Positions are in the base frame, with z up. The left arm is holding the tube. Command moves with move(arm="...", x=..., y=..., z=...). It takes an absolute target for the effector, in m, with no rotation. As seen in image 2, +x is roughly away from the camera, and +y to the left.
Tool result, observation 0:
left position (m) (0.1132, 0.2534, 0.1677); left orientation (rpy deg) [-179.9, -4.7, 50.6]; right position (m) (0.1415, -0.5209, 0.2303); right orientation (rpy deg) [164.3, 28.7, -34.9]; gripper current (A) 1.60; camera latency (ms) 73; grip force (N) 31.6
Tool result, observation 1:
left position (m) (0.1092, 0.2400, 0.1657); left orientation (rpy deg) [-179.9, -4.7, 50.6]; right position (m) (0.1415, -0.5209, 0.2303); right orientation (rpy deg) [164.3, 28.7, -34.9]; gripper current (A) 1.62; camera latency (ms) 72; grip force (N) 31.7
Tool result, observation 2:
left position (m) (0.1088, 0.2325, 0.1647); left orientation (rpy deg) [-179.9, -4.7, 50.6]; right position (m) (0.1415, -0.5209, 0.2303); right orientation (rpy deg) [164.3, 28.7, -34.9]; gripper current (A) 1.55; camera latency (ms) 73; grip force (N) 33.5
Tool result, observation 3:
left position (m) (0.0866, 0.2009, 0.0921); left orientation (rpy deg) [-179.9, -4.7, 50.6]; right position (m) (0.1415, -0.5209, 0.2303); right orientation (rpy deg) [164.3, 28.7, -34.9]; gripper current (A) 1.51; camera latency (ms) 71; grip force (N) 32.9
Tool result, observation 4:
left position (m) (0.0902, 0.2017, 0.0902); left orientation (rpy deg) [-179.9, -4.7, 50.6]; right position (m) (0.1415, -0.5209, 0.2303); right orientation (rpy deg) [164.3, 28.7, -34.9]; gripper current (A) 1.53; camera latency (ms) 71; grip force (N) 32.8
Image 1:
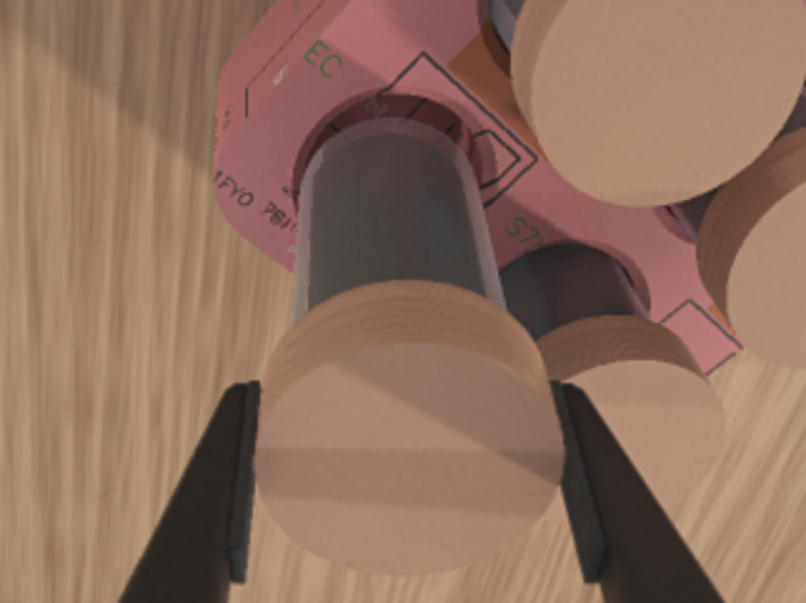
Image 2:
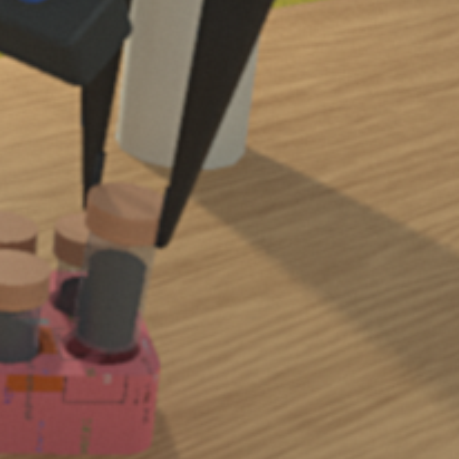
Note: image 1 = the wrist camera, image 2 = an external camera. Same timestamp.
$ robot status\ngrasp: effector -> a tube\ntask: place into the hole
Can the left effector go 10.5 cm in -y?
move(arm="left", x=0.0902, y=0.0967, z=0.0902)

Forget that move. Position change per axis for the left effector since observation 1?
(-0.0190, -0.0383, -0.0755)
